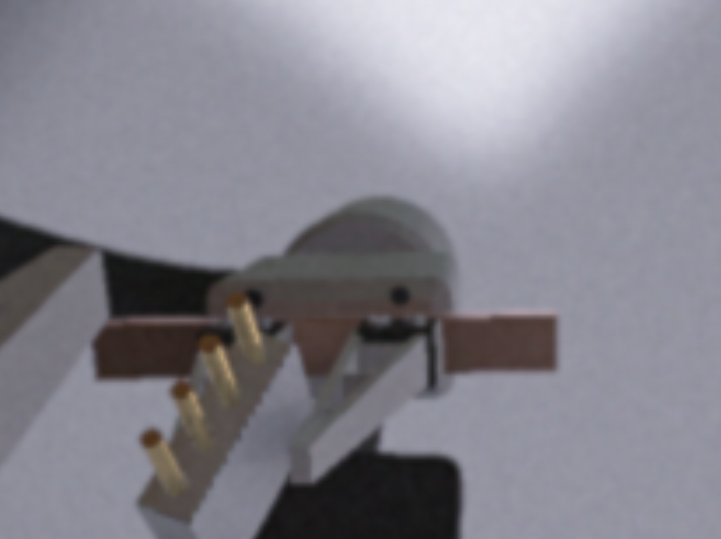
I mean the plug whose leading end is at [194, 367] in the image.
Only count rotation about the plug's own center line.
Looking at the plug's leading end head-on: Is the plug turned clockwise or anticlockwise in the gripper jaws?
Clockwise
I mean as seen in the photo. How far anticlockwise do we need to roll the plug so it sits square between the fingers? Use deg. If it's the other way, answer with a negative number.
23
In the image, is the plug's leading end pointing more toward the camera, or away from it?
Toward
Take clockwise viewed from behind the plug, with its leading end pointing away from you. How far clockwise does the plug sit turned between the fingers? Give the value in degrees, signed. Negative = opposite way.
-23
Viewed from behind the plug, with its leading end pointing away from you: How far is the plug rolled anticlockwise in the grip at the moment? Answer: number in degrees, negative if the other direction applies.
23
